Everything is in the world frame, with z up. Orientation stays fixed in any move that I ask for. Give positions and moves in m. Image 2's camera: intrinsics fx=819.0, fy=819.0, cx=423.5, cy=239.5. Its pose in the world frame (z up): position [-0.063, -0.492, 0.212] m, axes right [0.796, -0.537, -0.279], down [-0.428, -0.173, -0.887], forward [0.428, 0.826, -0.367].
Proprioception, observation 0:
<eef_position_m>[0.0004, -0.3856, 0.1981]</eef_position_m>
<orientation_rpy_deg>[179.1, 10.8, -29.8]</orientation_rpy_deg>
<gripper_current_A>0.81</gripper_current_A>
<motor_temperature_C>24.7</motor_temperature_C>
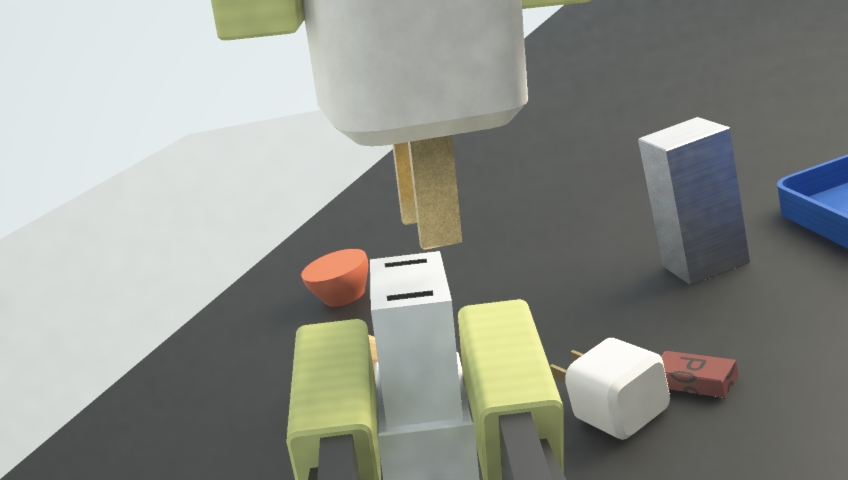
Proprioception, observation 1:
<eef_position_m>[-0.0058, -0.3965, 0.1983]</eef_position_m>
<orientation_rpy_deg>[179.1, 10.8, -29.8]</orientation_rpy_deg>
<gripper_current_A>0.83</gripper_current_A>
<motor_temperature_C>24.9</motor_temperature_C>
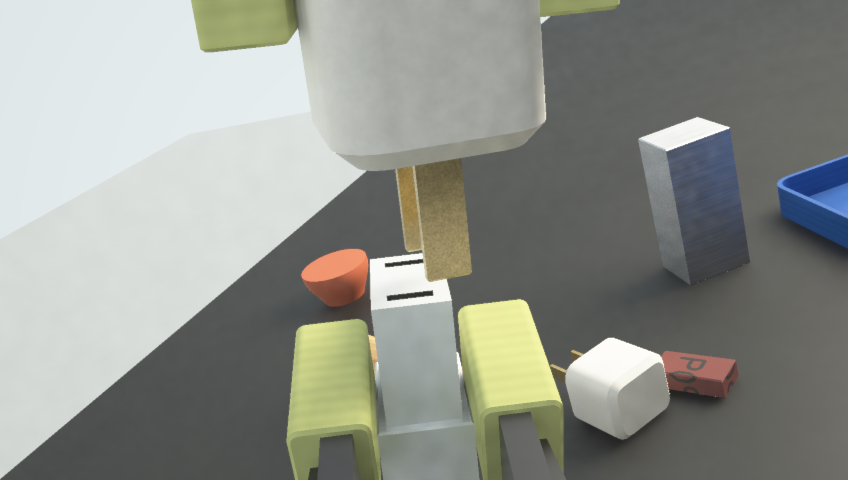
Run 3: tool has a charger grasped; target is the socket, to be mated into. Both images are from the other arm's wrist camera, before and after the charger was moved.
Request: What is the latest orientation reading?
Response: [179.1, 10.8, -29.8]
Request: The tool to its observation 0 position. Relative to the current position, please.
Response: [0.0062, 0.0109, -0.0002]
